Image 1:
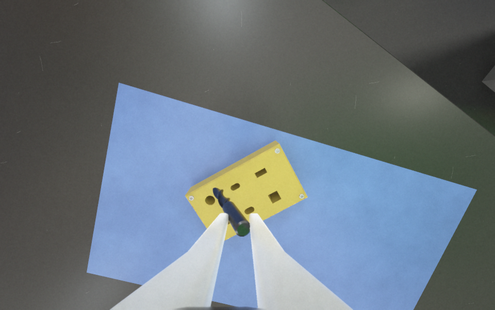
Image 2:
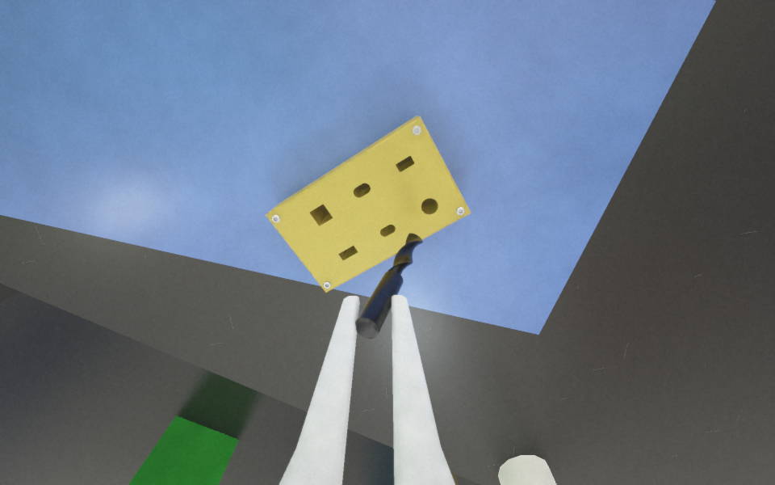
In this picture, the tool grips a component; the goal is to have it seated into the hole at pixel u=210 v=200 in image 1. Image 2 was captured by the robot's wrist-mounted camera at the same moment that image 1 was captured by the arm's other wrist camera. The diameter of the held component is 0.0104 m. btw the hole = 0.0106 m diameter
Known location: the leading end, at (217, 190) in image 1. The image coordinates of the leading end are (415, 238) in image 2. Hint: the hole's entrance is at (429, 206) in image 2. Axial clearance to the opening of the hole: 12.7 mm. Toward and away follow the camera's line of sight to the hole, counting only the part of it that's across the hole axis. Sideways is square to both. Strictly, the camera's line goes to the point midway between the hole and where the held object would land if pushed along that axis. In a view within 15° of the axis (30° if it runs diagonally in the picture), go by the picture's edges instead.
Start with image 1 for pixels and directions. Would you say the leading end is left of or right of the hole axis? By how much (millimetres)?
Right, 3.6 mm
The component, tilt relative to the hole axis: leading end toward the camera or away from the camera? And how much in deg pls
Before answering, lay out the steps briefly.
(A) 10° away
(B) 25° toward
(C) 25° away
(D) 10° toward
Leading end at (217, 190)
50 mm back along its center line: (229, 208)
If it were straight, that would be at (209, 214)
The difference has a component of 10.2 px toward the camera
At about 1.2 px/mm, that's 10.2 / 1.2 = 8.5 mm
Its back end leans asin(8.5 / 50) = 10° that way, so its leading end points away from the camera
=> A
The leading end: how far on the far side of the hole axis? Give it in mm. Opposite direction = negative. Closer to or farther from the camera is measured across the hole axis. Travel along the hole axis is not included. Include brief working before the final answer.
Image 1: leading end at (217, 190), hole at (210, 200)
Image 2: leading end at (415, 238), hole at (429, 206)
Let g be the gap along the axis, d the offset away from image 1's camera, and s the offset to the right in image 1
s ≈ 3.6 mm
In image 1 it looks -11.6 mm out along the axis: 0.42 g + 0.91 d - 0.02 s = -11.6
In image 2 it looks 14.5 mm out along the axis: 0.3 g - 0.7 d - 0.65 s = 14.5
Solving: g = 12.8 mm, d = -18.6 mm
=> -18.6
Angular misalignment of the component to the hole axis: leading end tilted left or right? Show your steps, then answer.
Leading end at (217, 190)
50 mm back along its center line: (229, 208)
If it were straight, that would be at (209, 214)
The difference has a component of 16.8 px right
At about 1.29 px/mm, that's 16.8 / 1.29 = 13.0 mm
Its back end leans asin(13.0 / 50) = 15° that way, so its leading end points left
=> Left
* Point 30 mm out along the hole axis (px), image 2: (436, 221)
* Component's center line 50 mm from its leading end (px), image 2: (392, 281)
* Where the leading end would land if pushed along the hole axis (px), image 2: (414, 231)
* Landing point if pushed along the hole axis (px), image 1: (218, 186)
